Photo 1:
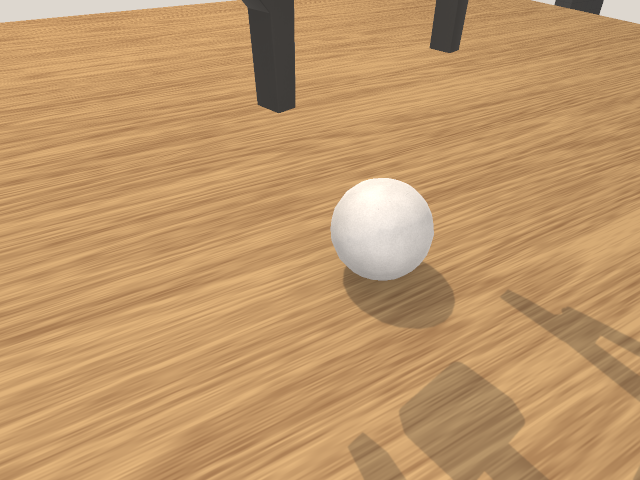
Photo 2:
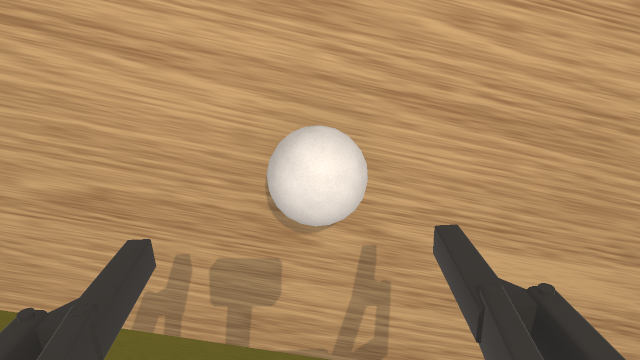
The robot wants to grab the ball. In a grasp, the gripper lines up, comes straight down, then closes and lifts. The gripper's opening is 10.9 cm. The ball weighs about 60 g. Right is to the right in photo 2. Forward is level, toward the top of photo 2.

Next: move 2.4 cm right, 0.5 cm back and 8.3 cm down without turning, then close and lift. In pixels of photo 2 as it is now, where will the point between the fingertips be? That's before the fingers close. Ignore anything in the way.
[341, 177]

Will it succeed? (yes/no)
yes
